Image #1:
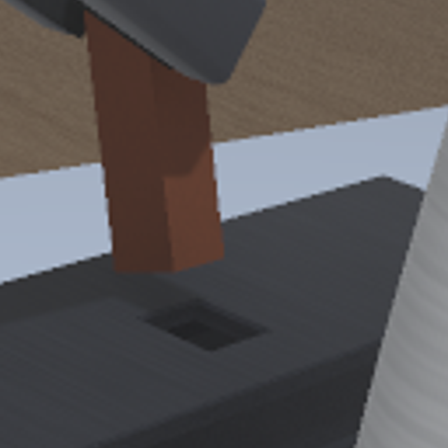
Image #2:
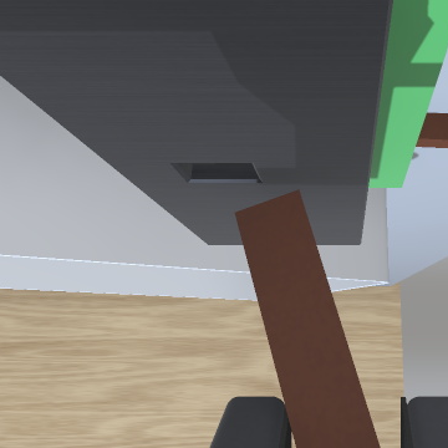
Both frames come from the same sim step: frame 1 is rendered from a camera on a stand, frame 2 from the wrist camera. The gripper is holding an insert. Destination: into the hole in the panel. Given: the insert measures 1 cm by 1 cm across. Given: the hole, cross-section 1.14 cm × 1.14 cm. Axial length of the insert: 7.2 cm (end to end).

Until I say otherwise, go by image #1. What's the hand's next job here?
Swing the insert's rear end 15° to the right and 13° toward the viewer, pivoting on its tip. Shift the insert 5.4 mm to the right and 6.4 mm toward the viewer. Then push it straight in.
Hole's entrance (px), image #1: [203, 323]
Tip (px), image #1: [169, 265]
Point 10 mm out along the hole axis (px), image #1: [215, 251]
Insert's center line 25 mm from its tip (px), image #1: [147, 72]
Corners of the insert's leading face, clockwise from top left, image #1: [114, 272], [165, 258], [224, 257], [174, 272]
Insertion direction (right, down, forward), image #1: [-0.08, 0.89, 0.45]
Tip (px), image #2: [270, 207]
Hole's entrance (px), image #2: [218, 173]
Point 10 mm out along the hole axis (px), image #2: [212, 240]
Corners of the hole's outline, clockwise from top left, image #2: [173, 163], [250, 163], [259, 182], [190, 182]
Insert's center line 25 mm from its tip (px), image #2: [321, 383]
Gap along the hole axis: 4.8 mm
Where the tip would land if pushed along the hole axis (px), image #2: [272, 176]
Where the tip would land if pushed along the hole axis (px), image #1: [164, 299]
